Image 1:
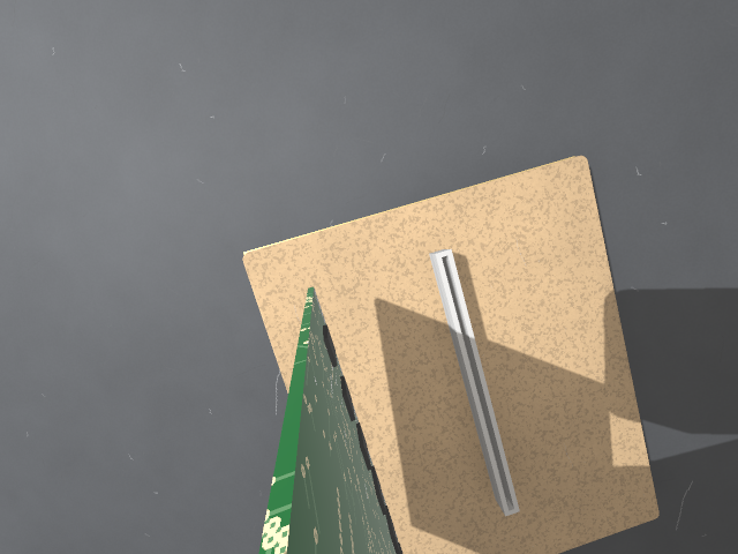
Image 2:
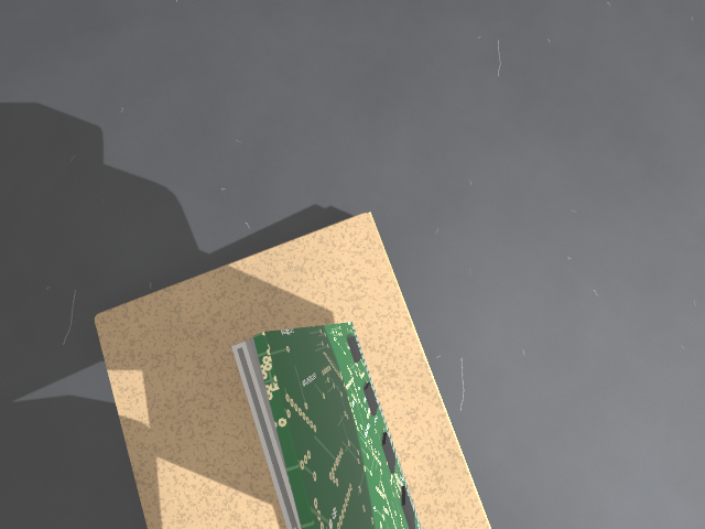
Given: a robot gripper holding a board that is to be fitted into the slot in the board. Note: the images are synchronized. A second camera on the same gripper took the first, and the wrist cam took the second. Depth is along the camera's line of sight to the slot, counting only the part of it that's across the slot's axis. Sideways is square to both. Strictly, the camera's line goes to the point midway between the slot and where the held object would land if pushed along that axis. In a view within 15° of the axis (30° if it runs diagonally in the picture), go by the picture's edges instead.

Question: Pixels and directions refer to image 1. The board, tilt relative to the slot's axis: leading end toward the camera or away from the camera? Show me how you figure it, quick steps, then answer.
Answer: Leading end at (357, 426)
30 mm back along its center line: (376, 529)
If it were straight, that would be at (363, 517)
The difference has a component of 17.9 px away from the camera
At about 4.62 px/mm, that's 17.9 / 4.62 = 3.9 mm
Its rear end leans asin(3.9 / 30) = 7° that way, so its leading end points toward the camera
So: toward
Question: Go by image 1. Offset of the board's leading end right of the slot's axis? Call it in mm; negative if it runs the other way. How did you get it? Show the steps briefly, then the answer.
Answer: Leading end at (357, 426), slot at (479, 389)
Gap along the axis ≈ 5.6 mm
Pushed straight in, it lands at (357, 416)
Its miss has a component of 122.3 px left
Scale that way ≈ 3.13 px/mm
Offset = 122.3 / 3.13 = 39.1 mm
So: -39.1
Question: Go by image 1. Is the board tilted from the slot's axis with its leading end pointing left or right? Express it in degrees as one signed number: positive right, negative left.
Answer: -2
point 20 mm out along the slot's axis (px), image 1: (514, 426)
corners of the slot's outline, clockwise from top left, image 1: (443, 262), (449, 261), (513, 504), (507, 506)
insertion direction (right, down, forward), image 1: [-0.07, -0.09, 0.99]
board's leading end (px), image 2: (396, 461)
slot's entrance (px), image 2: (279, 475)
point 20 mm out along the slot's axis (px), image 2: (253, 525)
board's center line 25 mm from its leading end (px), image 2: (394, 516)
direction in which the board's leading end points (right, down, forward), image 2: [0.17, 0.18, 0.97]
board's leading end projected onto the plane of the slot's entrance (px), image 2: (395, 450)
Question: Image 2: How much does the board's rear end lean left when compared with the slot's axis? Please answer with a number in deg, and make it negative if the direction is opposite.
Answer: 6
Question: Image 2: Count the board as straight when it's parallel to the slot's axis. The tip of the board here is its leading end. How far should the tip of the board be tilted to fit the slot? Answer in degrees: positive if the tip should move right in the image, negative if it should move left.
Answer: -6°
